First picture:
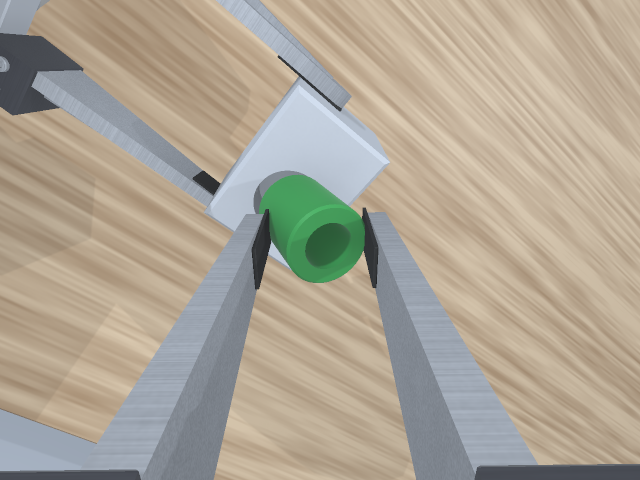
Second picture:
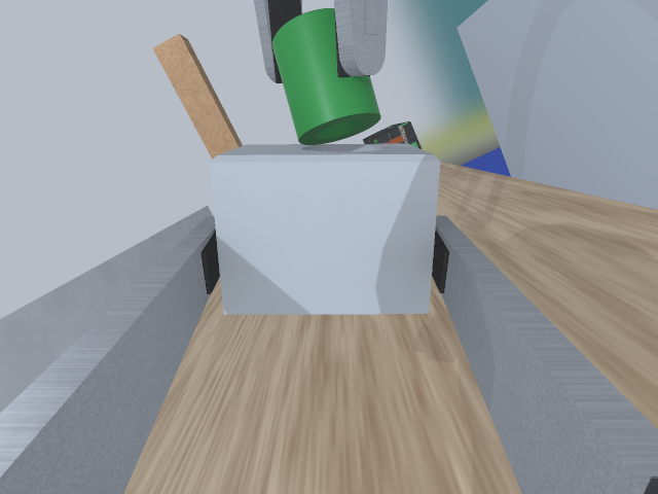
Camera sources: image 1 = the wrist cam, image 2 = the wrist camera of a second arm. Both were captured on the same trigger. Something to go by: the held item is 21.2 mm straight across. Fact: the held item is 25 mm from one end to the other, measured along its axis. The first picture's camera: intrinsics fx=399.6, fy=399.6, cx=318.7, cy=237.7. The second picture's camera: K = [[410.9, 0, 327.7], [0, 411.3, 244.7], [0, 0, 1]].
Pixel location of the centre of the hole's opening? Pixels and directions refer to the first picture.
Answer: (288, 204)
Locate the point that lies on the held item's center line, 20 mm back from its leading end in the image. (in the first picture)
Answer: (321, 238)
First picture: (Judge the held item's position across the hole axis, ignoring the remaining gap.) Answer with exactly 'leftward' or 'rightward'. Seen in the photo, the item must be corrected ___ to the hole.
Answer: leftward
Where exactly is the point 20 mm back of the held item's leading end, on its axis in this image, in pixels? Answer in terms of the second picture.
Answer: (318, 52)
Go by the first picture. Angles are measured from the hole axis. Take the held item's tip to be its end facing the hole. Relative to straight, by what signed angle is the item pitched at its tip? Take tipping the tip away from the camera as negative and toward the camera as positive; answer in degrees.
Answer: -5.1°
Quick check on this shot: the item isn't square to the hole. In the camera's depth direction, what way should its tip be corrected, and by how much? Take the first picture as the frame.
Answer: Toward the camera, 5.1°
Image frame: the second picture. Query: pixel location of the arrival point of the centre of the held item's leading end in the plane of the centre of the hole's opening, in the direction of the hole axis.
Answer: (339, 147)
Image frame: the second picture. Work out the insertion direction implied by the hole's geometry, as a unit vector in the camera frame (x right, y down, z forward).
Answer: [0.01, 0.95, 0.31]
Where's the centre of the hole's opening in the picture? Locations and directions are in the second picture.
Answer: (344, 147)
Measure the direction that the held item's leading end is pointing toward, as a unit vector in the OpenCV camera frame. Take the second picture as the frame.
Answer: [0.27, 0.96, 0.01]
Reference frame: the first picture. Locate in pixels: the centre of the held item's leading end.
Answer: (294, 209)
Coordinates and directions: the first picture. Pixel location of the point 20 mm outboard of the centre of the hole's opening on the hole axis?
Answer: (284, 235)
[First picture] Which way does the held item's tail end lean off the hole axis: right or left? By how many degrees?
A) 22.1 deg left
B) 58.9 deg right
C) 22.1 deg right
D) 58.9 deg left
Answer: C
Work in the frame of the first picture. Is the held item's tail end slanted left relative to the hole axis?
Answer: No
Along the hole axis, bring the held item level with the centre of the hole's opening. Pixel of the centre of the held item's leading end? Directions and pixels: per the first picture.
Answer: (294, 204)
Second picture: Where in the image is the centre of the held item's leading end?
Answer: (339, 130)
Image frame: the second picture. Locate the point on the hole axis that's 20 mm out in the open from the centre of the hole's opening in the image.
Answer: (345, 60)
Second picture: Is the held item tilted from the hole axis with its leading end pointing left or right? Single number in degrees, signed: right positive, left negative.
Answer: 15.6
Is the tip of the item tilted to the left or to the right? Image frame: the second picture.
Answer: The tip is tilted to the right.
